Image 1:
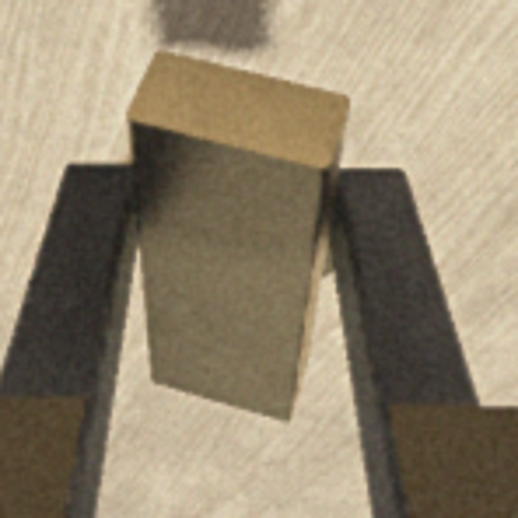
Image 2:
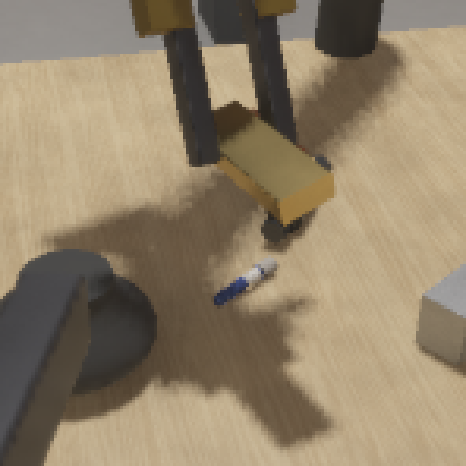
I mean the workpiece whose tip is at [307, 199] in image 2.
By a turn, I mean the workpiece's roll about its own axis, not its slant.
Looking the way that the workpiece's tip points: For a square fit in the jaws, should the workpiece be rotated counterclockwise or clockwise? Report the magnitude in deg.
16.7 degrees counterclockwise

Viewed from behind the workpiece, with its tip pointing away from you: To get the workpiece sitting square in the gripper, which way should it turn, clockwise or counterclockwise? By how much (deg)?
16.7 degrees counterclockwise

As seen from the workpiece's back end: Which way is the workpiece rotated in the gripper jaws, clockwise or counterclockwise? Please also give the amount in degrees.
16.7 degrees clockwise
